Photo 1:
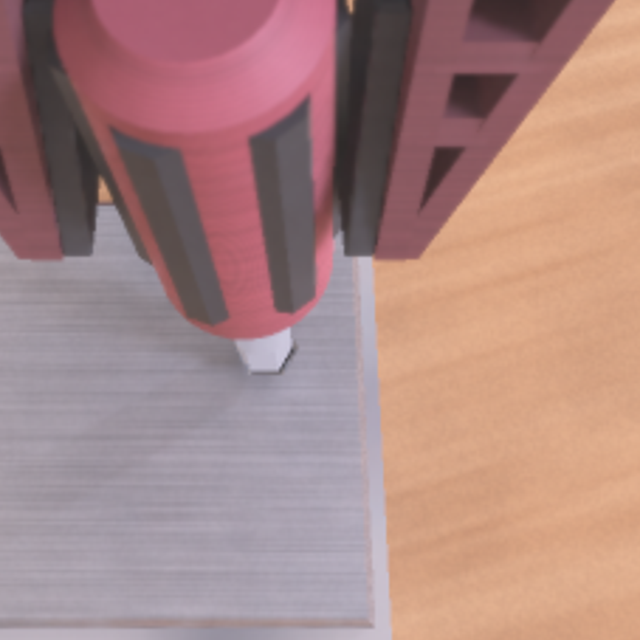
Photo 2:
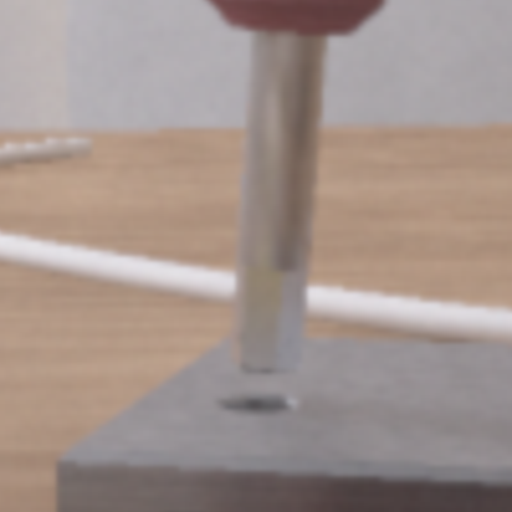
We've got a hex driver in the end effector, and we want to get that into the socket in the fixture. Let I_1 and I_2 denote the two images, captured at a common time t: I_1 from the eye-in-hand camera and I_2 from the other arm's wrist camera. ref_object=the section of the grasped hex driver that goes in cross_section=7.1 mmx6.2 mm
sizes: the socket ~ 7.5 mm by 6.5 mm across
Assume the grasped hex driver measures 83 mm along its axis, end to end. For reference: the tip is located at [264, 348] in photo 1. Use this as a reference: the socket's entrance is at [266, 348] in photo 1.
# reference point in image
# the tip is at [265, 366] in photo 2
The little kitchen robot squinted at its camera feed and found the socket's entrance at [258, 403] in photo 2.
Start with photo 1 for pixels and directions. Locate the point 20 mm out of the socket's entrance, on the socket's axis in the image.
[272, 302]
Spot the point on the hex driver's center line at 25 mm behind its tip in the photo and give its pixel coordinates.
[251, 287]
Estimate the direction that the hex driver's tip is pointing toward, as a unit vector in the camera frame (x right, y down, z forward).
[0.09, 0.36, 0.93]
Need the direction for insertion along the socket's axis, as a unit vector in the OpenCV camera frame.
[0.00, 0.36, 0.93]
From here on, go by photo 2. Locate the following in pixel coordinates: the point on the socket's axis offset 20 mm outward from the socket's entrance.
[256, 194]
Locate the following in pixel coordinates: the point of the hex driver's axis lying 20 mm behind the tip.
[280, 159]
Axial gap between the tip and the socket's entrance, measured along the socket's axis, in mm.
3.4 mm
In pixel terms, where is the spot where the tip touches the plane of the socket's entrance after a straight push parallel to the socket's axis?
[265, 401]
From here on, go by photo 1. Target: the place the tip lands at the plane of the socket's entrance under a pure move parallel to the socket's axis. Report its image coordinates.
[263, 355]
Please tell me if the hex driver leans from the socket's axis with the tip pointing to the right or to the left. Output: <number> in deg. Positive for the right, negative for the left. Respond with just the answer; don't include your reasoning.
5
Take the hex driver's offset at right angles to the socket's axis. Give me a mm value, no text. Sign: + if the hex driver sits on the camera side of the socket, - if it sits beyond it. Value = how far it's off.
1.0
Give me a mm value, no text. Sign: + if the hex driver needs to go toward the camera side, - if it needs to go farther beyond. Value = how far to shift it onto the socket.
-1.0
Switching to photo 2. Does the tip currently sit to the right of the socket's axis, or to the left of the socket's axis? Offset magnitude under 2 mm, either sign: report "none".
none
